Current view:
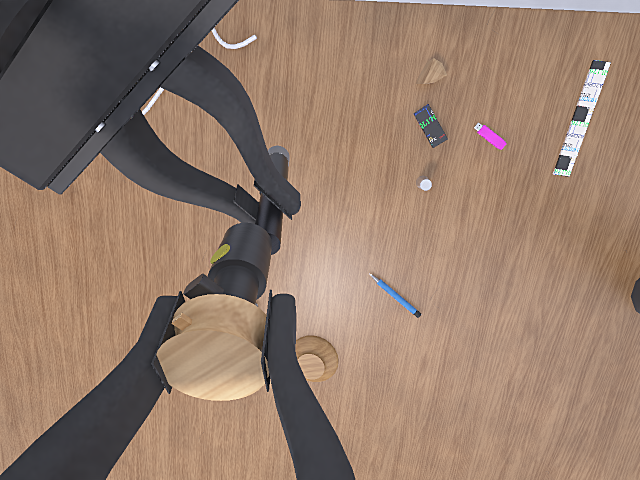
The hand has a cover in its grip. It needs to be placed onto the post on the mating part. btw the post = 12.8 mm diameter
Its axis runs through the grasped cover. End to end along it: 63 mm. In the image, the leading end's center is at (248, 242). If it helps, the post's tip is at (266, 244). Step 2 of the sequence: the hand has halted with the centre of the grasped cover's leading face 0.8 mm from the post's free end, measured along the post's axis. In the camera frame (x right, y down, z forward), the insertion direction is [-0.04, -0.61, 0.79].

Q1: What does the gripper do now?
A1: Swing the cover's rear end 2° right and 3° farther from the camera, pivoting on its leading end. Shift the cover 8 mm right. Then slide it straight on.
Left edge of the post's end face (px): (251, 242)
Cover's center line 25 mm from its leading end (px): (237, 280)
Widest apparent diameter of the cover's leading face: 49 px
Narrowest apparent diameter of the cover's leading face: 39 px
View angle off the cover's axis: 35°
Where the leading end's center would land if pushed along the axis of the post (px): (248, 241)
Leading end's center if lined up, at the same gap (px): (265, 245)
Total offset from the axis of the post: 8 mm
